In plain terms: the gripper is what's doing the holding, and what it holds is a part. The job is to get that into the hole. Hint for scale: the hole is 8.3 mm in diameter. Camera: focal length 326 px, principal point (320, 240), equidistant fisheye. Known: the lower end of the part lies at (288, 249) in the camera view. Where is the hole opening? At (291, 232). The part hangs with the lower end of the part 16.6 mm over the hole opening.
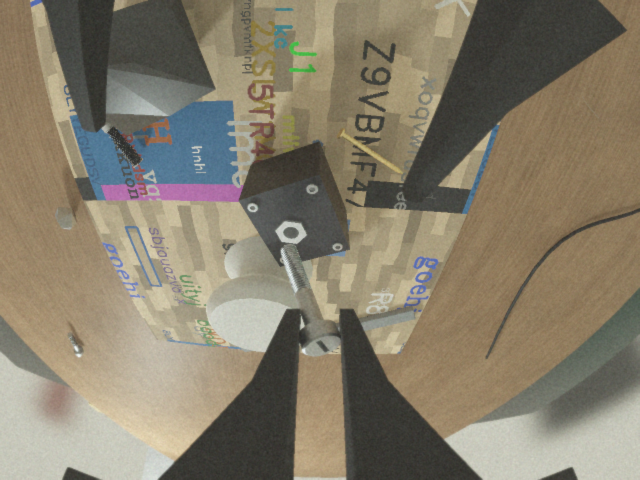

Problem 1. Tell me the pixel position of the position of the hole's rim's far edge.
(290, 238)
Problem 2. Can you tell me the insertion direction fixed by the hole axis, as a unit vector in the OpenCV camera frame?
[0.00, -0.68, 0.73]
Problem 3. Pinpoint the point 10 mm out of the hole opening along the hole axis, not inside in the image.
(289, 246)
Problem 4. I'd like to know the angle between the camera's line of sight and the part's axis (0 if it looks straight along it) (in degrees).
43.9 degrees
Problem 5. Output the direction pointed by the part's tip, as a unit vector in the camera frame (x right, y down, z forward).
[-0.30, -0.63, 0.71]
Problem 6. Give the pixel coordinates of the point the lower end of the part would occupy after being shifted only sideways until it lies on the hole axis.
(288, 255)
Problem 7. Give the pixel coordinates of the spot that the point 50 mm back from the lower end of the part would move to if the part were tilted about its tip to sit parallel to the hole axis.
(279, 344)
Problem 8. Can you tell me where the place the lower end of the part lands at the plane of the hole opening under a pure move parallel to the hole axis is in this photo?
(290, 226)
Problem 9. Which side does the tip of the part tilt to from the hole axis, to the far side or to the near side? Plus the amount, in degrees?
Far side, 3.5 degrees
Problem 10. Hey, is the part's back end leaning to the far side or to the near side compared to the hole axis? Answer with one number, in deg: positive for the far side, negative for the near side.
-3.5
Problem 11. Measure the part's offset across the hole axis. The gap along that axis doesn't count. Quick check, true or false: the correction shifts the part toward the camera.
False
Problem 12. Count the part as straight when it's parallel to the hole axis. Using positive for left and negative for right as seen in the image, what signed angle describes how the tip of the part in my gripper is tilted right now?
16.9°
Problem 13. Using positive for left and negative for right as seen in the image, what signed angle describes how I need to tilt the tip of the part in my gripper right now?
-16.9°
